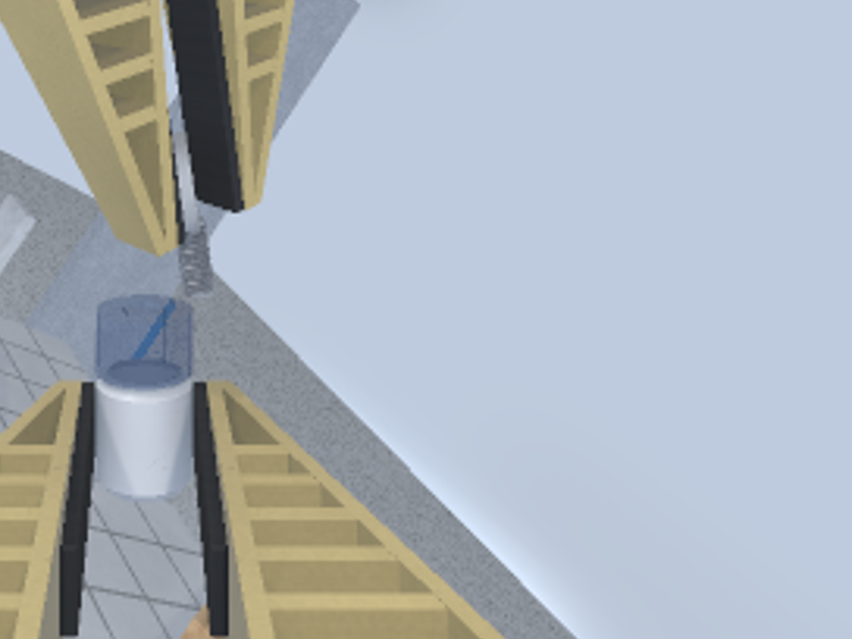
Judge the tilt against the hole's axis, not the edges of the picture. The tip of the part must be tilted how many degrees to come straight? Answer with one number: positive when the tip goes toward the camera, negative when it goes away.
+8.6°

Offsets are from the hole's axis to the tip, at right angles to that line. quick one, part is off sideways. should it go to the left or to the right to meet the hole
to the left

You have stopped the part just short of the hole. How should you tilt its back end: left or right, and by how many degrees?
Right, 8.4°

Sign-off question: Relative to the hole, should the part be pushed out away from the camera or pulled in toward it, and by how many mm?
In toward the camera, 7 mm

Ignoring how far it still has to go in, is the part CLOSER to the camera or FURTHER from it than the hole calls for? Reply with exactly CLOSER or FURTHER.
FURTHER

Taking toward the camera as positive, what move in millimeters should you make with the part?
7 mm
